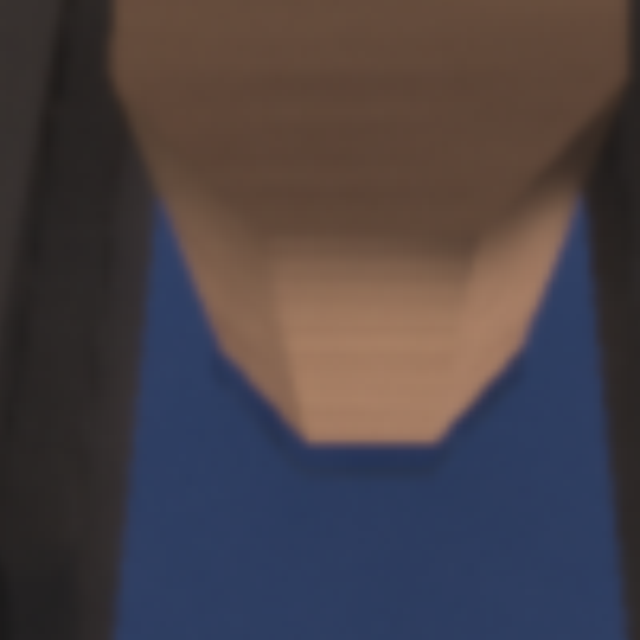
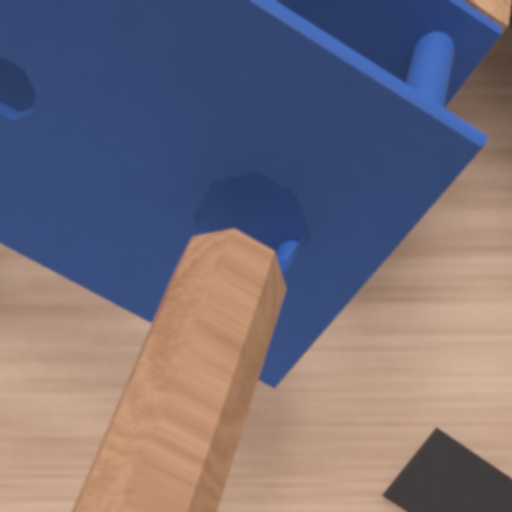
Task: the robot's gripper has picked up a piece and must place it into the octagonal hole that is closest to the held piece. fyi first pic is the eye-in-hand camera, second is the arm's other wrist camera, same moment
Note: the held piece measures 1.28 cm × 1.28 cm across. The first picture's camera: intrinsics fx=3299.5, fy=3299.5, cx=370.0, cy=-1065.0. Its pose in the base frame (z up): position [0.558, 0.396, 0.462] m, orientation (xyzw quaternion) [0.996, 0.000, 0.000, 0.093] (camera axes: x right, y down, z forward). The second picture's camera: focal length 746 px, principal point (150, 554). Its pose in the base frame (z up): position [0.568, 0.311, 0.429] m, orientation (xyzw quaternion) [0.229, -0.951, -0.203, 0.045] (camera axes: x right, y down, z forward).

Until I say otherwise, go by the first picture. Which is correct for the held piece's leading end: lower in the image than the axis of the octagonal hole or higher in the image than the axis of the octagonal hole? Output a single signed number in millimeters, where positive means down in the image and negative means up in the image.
0
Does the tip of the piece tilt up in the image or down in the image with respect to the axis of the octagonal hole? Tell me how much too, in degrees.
0 degrees
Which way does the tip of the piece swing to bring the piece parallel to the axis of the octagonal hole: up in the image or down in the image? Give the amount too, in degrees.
0 degrees
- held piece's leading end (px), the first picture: (370, 280)
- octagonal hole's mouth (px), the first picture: (367, 305)
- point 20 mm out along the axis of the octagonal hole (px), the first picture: (366, 252)
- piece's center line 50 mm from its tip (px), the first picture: (370, 86)
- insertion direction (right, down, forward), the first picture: [0.00, 0.47, 0.88]
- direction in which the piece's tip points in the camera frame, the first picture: [0.00, 0.47, 0.88]
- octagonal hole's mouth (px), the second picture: (250, 227)
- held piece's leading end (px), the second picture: (230, 278)
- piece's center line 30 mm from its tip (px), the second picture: (159, 469)
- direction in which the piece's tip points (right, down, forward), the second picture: [0.29, -0.83, 0.48]
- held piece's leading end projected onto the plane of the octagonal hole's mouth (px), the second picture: (249, 227)
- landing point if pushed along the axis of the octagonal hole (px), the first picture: (370, 305)
